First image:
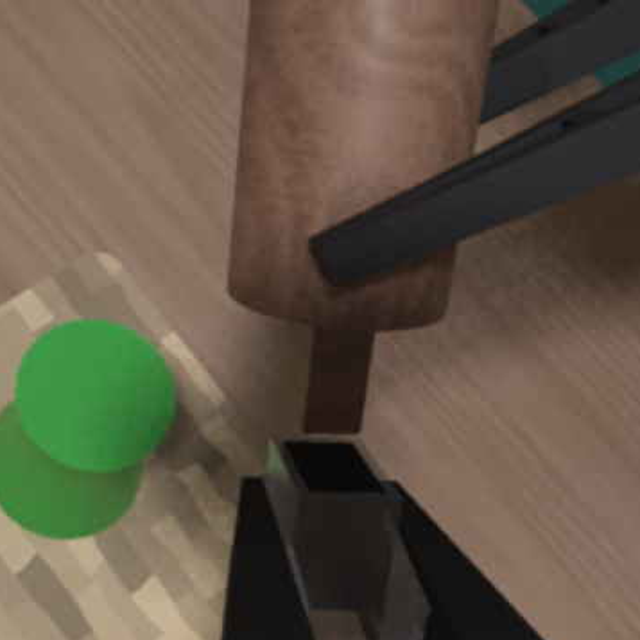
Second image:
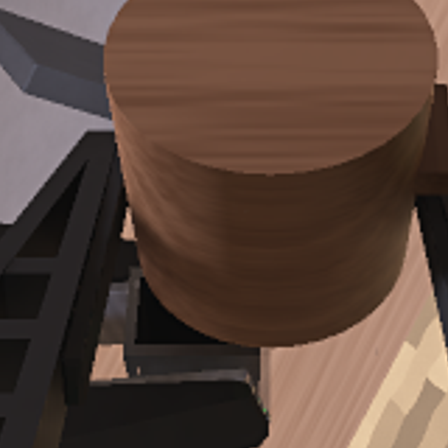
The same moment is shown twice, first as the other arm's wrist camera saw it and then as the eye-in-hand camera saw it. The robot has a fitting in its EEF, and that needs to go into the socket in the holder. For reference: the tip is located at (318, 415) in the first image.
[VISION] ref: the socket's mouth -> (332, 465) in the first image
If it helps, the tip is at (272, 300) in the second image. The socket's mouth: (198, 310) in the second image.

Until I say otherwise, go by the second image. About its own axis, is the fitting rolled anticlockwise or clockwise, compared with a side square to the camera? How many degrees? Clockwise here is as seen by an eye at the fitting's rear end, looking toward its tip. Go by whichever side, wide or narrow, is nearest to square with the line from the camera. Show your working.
Across its tip, its midline runs from (221, 301) to (324, 300)
Square to the camera, that would run from (221, 301) to (324, 300)
So it's rolled about 0°
=> 0°
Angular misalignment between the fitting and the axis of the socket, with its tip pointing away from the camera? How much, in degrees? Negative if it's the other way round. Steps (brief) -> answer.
If it were straight, the fitting would be seen about 26° from end-on
It's seen about 26° from end-on
Its rear end leans 26 - 26 = 0°
=> 0
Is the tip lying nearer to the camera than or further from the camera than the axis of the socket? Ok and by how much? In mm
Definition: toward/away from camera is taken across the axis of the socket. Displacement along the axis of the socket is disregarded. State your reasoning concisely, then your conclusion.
The second image: tip at (272, 300), socket at (198, 310)
The first image: tip at (318, 415), socket at (332, 465)
Let g be the gap along the axis, d the offset away from the second image's camera, and s the offset to the right in the second image
s ≈ 9.6 mm
In the second image it looks -0.1 mm out along the axis: 0.43 g + 0.9 d - 0.06 s = -0.1
In the first image it looks 6.5 mm out along the axis: 0.92 g - 0.14 d + 0.36 s = 6.5
Solving: g = 3.2 mm, d = -1.0 mm
=> Nearer, 1.0 mm
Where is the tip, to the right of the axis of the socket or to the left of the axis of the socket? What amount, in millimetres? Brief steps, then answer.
Tip at (272, 300), socket at (198, 310)
Gap along the axis ≈ 3.1 mm
Pushed straight in, it lands at (272, 311)
Its miss has a component of 74.3 px to the right
Scale that way ≈ 7.7 px/mm
Offset = 74.3 / 7.7 = 9.6 mm
=> Right, 9.6 mm
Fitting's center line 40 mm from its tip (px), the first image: (357, 103)
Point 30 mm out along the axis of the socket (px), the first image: (364, 227)
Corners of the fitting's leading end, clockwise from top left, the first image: (282, 398), (333, 399), (358, 434), (302, 433)
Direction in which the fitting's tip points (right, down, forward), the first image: [-0.03, 0.92, 0.38]
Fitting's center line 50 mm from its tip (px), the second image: (270, 62)
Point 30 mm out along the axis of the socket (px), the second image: (184, 189)
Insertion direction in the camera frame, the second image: [0.00, 0.64, 0.77]
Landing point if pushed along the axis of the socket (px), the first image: (316, 436)
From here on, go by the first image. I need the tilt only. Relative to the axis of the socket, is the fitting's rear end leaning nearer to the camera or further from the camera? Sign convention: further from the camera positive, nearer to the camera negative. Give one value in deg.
0
